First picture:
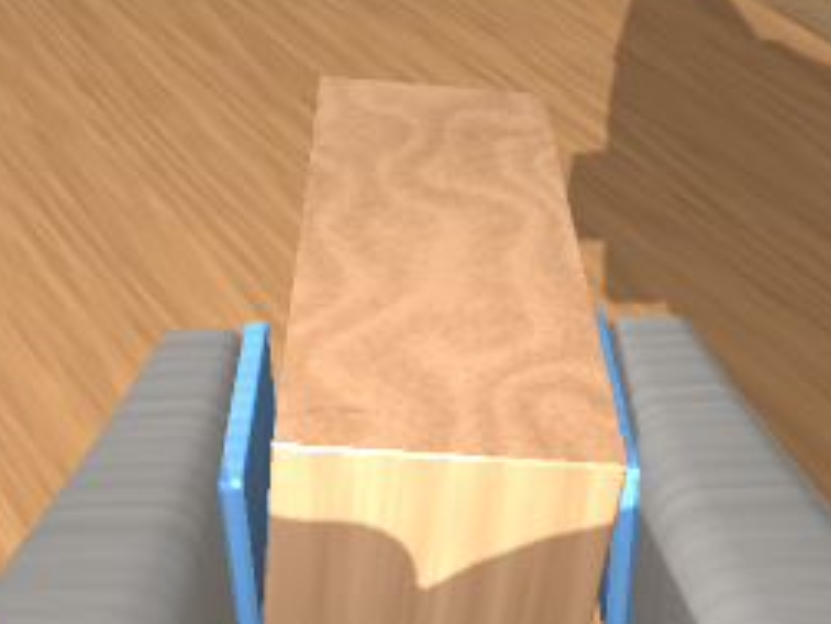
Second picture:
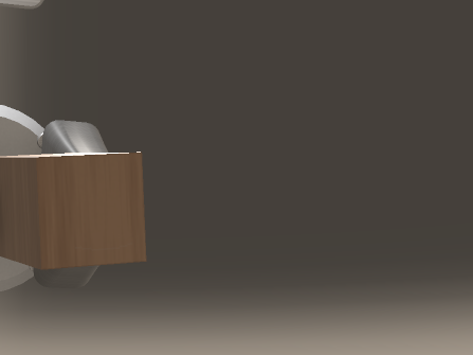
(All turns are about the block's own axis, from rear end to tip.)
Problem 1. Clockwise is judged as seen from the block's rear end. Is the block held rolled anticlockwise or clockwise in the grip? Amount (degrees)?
Clockwise, 7°
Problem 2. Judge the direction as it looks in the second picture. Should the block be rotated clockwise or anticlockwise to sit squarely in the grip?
Clockwise
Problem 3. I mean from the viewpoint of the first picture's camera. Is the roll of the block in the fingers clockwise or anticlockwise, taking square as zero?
Clockwise
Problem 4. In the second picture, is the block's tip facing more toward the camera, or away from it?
Toward
